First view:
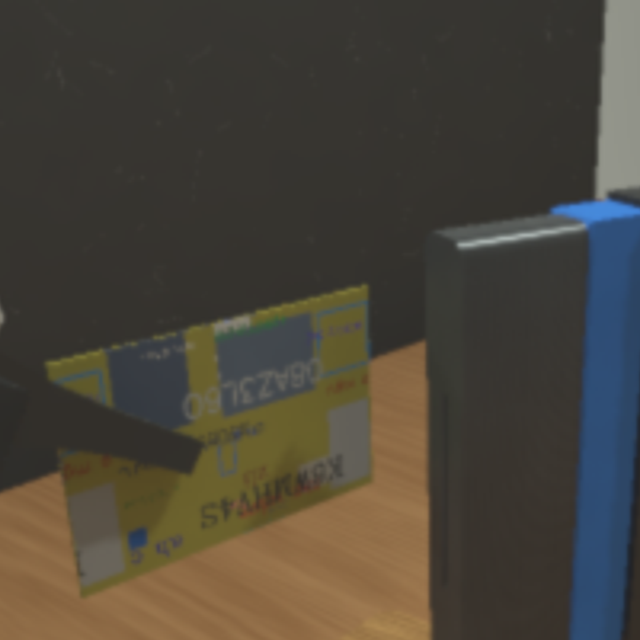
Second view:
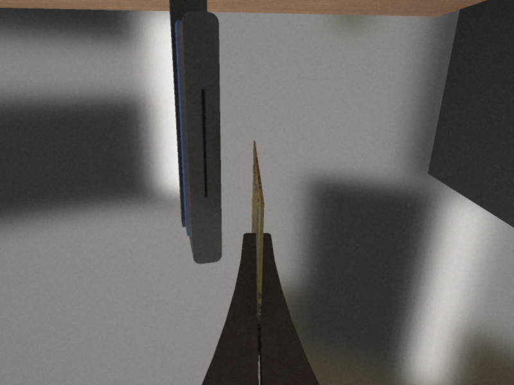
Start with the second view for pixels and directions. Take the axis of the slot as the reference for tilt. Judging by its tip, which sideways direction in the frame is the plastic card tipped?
Right
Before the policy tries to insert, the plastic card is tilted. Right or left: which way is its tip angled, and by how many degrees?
Right, 13.1 degrees
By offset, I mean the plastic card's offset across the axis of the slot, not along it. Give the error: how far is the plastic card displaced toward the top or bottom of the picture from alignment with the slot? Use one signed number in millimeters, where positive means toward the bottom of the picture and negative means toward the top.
+24 mm
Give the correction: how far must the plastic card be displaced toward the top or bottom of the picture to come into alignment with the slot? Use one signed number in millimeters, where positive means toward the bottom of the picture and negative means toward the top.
-24 mm
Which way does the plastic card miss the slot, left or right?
right
